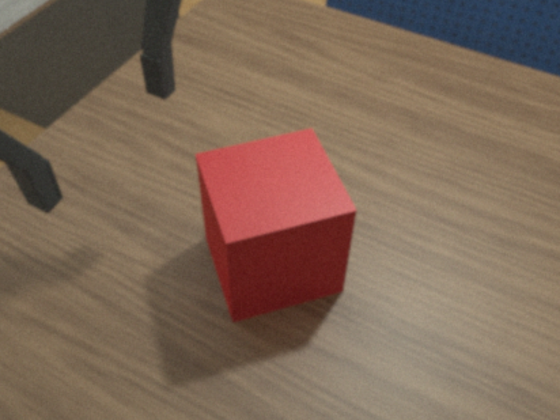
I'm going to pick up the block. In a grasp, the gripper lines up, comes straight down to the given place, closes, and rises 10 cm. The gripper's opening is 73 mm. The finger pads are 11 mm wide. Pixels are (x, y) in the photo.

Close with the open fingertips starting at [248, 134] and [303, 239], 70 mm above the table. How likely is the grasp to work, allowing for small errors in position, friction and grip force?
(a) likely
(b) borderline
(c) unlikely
b
